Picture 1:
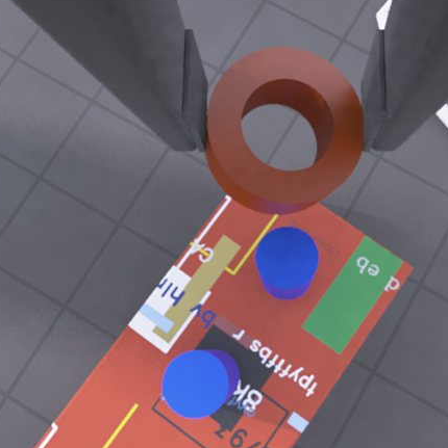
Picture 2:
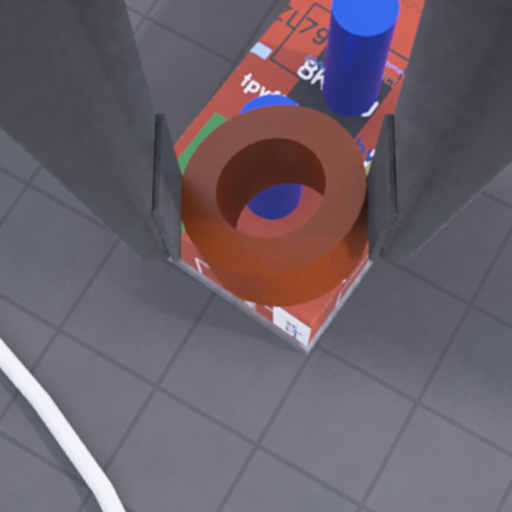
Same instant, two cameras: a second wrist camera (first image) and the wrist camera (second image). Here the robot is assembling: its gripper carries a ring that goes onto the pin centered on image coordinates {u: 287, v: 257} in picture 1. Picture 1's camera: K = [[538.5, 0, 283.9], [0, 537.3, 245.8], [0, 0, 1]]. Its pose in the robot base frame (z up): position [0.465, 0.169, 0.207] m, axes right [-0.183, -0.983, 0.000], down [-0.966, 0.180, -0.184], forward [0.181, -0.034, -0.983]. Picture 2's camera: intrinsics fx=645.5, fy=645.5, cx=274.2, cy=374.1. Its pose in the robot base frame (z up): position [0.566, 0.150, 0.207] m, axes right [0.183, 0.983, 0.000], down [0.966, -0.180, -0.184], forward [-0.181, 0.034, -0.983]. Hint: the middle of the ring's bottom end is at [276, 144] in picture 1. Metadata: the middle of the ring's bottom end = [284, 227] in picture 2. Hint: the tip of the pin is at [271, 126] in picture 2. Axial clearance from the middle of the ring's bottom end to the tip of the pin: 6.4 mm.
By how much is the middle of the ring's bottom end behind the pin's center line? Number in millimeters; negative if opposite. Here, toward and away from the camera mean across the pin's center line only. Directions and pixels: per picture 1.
27
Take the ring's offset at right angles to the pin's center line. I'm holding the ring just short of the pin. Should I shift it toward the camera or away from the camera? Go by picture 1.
I should shift it toward the camera.
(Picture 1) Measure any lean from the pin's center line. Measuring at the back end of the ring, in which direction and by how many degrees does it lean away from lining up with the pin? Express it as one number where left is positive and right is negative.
-11°
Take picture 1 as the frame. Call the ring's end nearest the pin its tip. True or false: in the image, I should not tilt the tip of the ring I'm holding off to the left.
True
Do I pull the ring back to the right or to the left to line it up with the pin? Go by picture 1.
right
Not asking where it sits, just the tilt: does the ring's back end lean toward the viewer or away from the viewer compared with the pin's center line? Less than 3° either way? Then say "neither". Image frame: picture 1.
Toward
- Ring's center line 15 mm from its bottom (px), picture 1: [287, 125]
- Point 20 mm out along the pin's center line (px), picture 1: [287, 241]
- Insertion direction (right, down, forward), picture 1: [0.00, 0.18, 0.98]
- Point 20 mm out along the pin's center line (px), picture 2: [271, 68]
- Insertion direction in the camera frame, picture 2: [0.00, 0.18, 0.98]
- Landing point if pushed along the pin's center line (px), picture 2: [284, 239]
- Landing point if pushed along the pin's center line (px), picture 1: [276, 154]
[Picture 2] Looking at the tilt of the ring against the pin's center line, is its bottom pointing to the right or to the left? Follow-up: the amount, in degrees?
Right, 11°
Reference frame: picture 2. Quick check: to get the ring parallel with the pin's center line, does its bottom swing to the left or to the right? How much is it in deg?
Left, 11°
